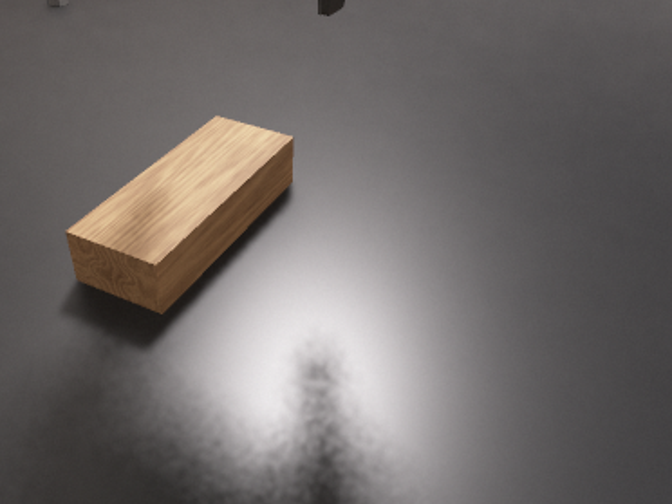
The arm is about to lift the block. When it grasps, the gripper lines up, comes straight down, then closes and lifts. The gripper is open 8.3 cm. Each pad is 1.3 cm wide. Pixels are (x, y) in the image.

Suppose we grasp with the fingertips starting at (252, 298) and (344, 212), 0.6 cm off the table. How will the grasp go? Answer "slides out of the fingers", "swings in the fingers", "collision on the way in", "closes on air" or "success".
closes on air
